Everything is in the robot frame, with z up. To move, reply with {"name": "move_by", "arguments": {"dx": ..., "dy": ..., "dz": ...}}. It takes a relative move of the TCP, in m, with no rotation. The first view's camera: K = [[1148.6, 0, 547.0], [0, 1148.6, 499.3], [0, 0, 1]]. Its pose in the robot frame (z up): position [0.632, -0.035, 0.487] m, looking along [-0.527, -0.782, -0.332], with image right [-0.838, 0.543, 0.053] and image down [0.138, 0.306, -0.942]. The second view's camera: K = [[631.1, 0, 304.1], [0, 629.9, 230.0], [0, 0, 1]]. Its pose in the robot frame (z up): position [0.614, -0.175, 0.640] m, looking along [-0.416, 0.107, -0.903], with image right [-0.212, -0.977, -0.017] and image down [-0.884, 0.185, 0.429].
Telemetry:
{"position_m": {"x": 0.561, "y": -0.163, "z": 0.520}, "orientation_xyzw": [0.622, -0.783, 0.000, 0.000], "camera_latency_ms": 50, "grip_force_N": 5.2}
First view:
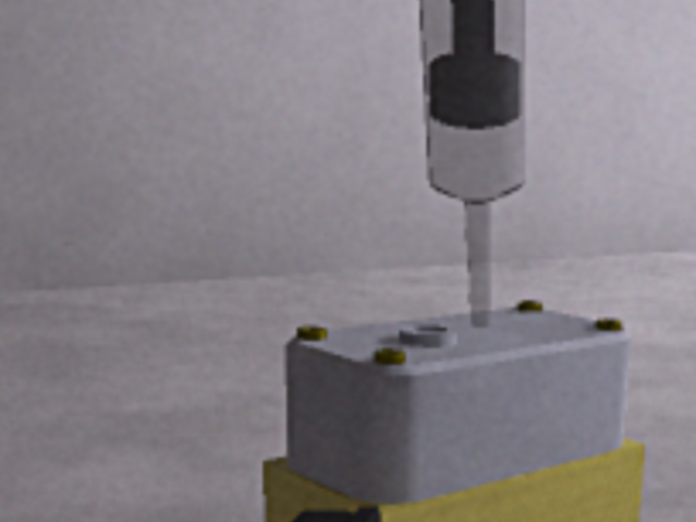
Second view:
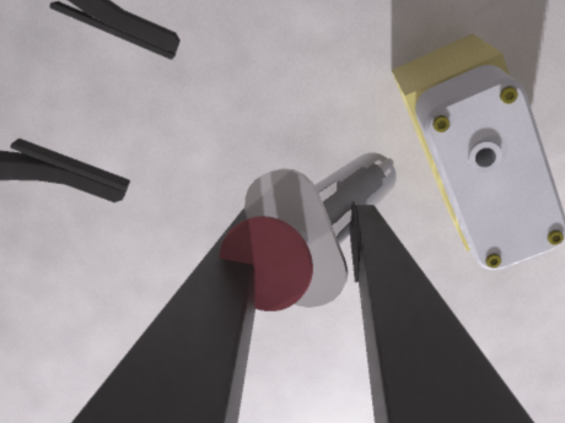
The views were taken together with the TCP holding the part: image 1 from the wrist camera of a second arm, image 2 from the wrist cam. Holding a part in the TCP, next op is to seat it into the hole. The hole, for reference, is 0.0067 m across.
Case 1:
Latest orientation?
[0.622, -0.783, 0.000, 0.000]

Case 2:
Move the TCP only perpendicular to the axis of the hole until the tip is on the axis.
{"name": "move_by", "arguments": {"dx": -0.007, "dy": -0.031, "dz": 0.000}}

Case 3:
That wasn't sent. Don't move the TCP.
{"name": "move_by", "arguments": {"dx": 0.000, "dy": 0.000, "dz": 0.000}}
